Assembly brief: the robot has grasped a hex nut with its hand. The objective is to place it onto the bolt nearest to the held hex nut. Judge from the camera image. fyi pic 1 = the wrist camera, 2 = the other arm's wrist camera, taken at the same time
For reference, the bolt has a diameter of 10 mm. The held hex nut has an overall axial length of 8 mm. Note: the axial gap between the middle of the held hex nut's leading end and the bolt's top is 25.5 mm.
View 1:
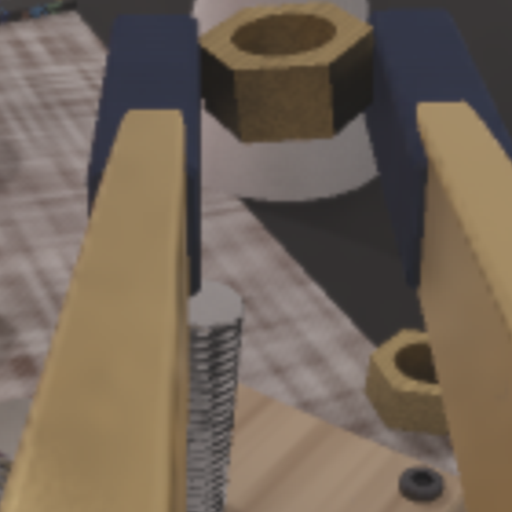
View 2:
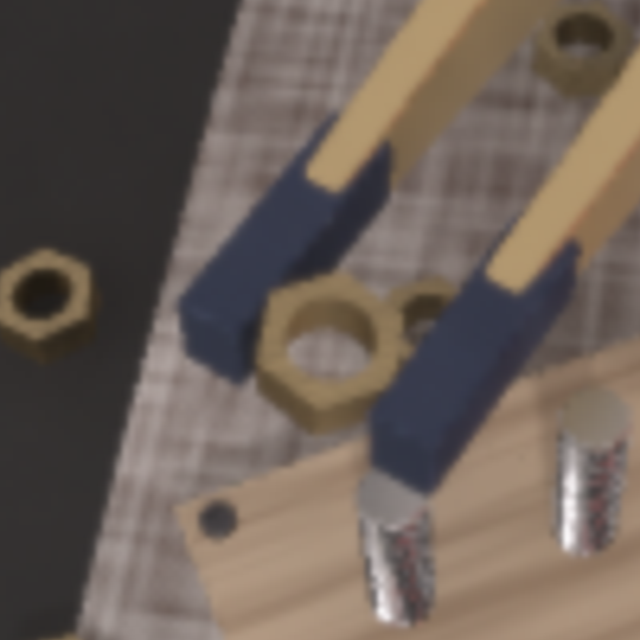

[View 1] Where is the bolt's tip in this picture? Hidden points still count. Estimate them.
(202, 301)
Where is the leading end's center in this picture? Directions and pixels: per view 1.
(290, 106)
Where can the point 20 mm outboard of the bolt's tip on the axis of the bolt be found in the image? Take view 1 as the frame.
(213, 151)
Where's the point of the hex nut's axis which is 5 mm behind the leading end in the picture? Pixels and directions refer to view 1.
(286, 64)
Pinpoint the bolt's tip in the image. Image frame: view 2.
(392, 493)
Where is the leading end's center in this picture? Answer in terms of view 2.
(326, 370)
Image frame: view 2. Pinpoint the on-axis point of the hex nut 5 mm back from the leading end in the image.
(329, 351)
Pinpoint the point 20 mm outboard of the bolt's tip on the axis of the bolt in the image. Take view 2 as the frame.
(384, 418)
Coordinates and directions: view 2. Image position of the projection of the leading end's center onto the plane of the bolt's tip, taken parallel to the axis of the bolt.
(341, 469)
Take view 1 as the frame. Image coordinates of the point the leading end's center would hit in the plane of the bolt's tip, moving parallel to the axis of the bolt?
(270, 301)
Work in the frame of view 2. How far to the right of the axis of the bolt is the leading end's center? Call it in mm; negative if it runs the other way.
-6.3
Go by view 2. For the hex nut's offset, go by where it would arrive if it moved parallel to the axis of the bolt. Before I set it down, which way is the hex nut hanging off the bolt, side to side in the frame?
Left
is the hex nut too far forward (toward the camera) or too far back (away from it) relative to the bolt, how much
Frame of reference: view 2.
too far back, 4.5 mm
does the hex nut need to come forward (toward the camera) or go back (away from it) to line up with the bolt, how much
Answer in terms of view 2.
forward, 4.5 mm
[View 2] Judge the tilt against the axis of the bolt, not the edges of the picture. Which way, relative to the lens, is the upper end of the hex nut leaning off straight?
Toward the lens
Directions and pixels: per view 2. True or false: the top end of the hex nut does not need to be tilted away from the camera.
False
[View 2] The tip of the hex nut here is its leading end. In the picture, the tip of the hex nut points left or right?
left
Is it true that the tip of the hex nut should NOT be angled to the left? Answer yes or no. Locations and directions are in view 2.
yes
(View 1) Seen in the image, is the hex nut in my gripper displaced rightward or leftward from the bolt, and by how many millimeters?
Rightward, 7.7 mm
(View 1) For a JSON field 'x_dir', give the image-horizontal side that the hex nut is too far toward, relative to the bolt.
right
